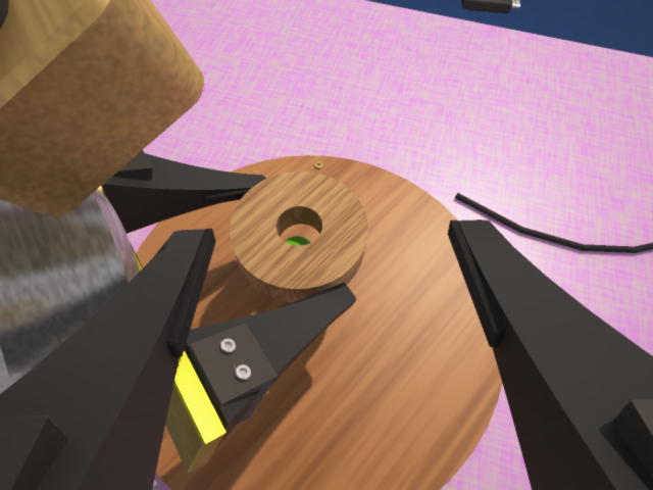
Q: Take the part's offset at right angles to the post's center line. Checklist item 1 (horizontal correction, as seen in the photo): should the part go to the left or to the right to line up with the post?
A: Left

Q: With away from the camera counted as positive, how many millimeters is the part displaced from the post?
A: 2 mm

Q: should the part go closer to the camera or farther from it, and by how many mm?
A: closer to the camera, 2 mm

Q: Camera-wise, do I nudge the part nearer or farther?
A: nearer
